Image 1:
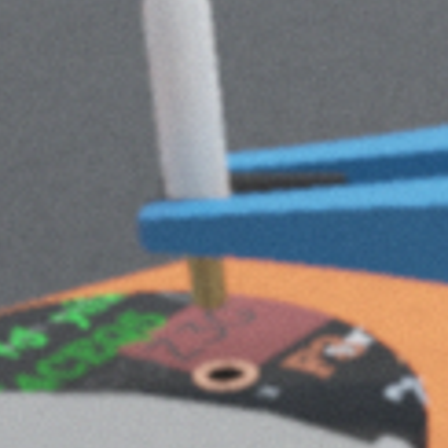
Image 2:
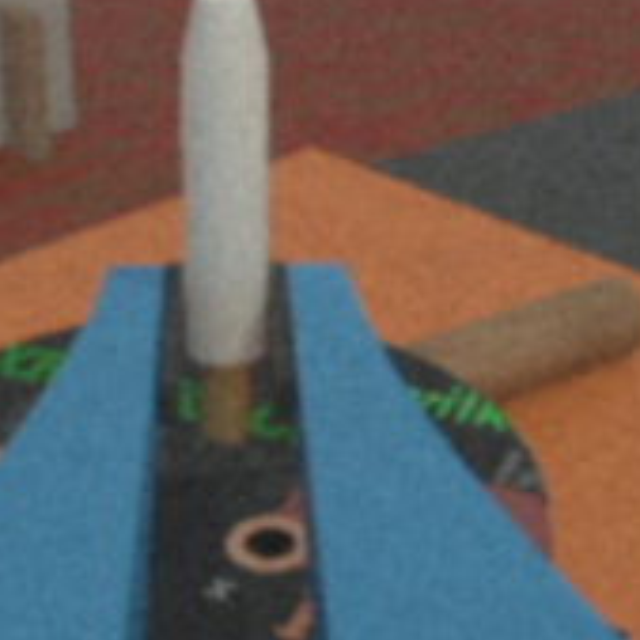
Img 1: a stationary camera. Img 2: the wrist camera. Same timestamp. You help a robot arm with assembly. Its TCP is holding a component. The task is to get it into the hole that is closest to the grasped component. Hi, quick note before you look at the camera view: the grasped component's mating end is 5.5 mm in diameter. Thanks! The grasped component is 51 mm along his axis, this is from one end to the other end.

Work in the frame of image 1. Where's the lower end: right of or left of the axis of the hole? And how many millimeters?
left, 1.2 mm
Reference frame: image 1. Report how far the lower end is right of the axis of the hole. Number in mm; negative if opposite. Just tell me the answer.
-1.2
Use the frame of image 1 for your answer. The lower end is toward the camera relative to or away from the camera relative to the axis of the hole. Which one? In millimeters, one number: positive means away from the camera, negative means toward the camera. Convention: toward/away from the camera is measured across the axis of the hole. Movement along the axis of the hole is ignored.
-4.3
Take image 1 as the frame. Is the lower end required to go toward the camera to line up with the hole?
no
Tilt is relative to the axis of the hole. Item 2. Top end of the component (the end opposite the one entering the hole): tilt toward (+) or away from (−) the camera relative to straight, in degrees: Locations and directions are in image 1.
-2°
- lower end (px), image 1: x=210, y=304
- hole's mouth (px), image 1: x=225, y=374
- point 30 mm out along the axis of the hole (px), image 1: x=208, y=191
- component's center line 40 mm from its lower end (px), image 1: x=179, y=38
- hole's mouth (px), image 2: x=270, y=543
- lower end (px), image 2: x=226, y=435
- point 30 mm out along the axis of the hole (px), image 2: x=260, y=303
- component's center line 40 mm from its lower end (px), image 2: x=224, y=94
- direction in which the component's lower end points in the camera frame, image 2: [0.00, 0.97, 0.22]
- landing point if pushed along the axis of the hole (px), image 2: x=231, y=543
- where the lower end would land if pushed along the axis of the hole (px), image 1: x=218, y=387
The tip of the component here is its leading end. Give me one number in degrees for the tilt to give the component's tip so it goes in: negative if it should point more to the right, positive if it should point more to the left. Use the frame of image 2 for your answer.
-2°
